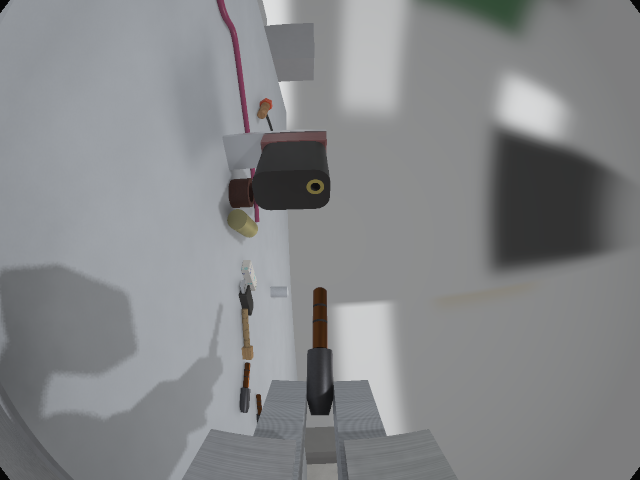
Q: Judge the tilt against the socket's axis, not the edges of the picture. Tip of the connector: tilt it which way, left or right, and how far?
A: 2° to the left

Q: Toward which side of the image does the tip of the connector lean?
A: Right

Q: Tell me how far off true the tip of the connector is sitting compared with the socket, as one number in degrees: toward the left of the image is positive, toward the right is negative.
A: -2°

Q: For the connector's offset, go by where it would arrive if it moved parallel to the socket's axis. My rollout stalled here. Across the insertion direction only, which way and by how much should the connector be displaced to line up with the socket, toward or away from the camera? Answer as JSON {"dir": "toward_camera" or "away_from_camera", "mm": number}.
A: {"dir": "toward_camera", "mm": 5.5}

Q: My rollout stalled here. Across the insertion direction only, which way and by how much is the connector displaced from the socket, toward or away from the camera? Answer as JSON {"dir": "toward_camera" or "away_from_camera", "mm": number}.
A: {"dir": "away_from_camera", "mm": 5.5}

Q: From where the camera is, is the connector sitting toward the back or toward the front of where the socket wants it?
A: back

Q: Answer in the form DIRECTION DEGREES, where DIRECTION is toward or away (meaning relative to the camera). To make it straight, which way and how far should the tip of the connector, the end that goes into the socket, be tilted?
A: away 2

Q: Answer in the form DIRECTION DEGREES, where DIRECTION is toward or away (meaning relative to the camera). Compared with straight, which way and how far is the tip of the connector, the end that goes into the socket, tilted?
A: toward 2
